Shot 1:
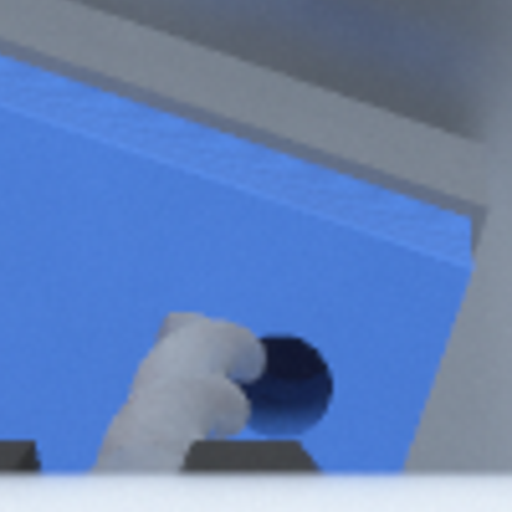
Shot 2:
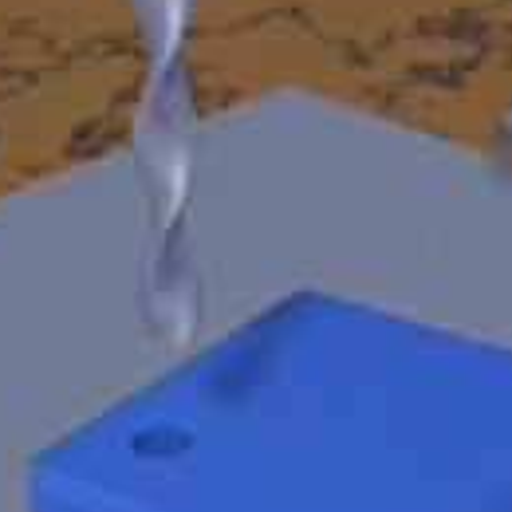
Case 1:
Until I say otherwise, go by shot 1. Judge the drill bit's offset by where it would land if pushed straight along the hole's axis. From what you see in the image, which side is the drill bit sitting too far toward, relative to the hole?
The left

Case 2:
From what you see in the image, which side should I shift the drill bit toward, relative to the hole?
The right

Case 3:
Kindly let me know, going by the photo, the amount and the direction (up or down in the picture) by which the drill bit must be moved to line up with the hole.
Down, 5.9 mm
